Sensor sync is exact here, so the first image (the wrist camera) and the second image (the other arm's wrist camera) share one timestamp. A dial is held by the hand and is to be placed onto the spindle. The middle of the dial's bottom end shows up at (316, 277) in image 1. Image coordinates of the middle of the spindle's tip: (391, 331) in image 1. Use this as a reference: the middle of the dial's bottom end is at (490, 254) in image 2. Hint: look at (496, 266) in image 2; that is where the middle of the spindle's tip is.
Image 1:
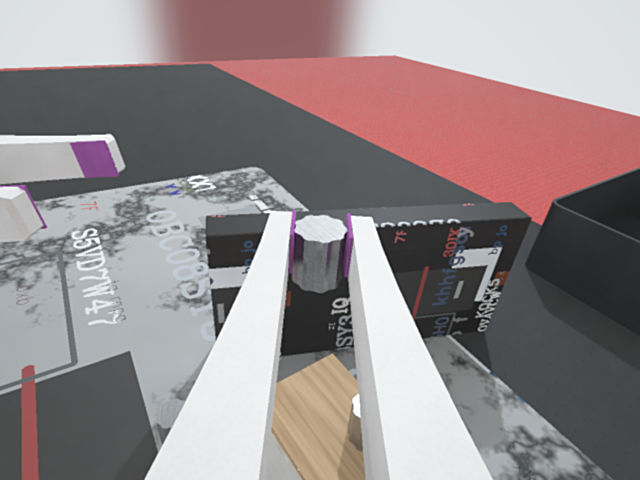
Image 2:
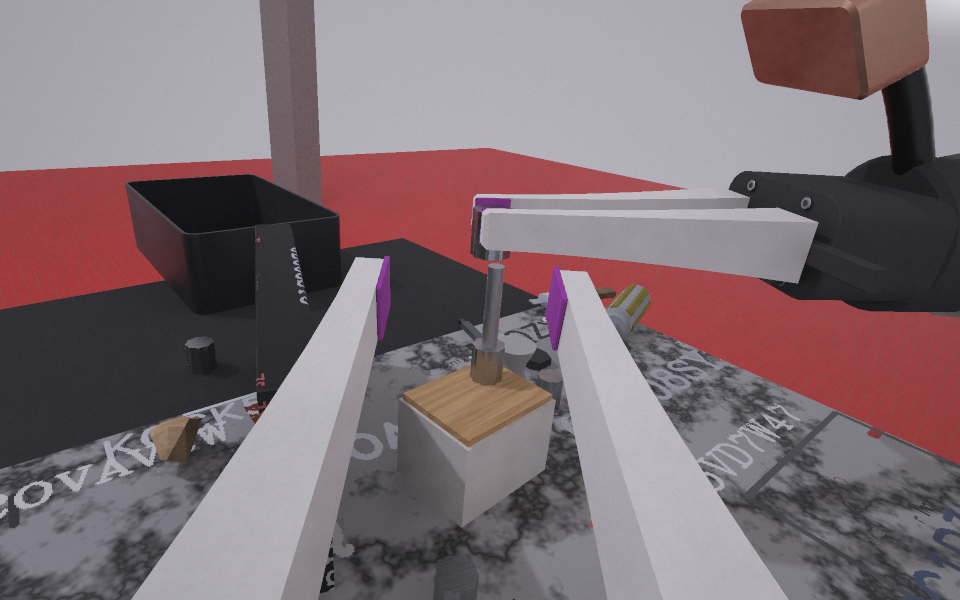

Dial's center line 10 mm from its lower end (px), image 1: (318, 252)
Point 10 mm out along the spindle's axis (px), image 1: (396, 308)
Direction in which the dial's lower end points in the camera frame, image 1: [-0.07, 0.84, 0.54]
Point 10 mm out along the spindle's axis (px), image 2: (498, 245)
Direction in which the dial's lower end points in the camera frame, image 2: [-0.06, 0.92, 0.40]
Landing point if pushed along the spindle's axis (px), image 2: (487, 286)
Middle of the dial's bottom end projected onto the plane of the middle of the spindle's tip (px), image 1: (314, 309)
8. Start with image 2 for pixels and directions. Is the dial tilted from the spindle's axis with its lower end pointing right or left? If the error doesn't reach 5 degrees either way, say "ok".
ok
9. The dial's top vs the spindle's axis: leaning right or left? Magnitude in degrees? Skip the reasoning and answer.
1 degree left
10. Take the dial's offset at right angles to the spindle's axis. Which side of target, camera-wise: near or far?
Near.
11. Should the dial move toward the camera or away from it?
away
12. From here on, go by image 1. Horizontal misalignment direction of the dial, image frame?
left
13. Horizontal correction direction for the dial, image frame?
right
